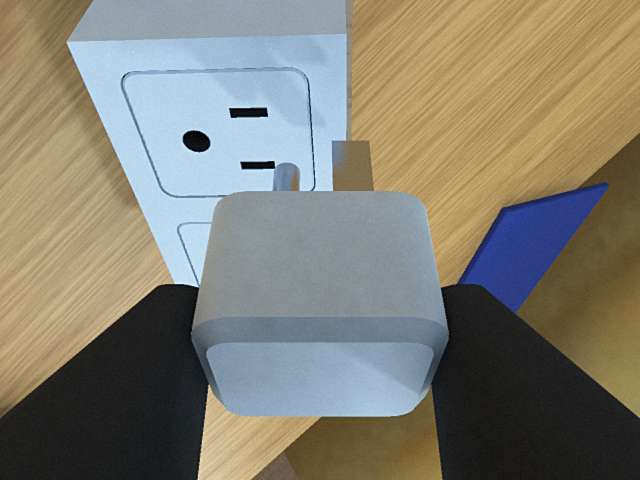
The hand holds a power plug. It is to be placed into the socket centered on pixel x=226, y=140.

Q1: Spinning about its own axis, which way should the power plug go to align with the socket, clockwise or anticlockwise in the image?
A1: It should go anticlockwise.

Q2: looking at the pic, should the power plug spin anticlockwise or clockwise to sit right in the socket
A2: anticlockwise

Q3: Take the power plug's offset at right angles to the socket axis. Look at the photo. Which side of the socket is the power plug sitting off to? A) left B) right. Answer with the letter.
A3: B

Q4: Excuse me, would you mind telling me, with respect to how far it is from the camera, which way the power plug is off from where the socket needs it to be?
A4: Too near the camera

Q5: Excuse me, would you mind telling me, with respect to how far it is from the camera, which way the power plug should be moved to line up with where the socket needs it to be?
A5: Farther from the camera

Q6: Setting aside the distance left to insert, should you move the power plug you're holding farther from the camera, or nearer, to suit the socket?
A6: Farther
